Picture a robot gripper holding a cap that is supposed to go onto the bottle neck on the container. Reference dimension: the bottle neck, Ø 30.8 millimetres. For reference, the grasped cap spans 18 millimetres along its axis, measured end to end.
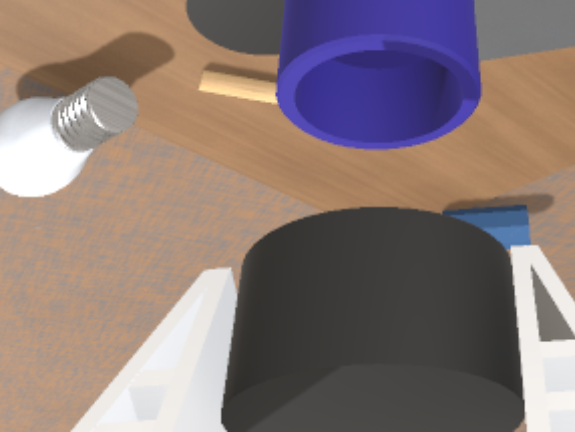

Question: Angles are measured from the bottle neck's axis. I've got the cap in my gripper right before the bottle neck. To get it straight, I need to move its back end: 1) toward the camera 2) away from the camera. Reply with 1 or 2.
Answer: 2
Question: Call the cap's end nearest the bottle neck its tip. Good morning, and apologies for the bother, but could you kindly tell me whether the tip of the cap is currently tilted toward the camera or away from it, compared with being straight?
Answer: Away
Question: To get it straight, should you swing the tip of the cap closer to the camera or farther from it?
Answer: closer
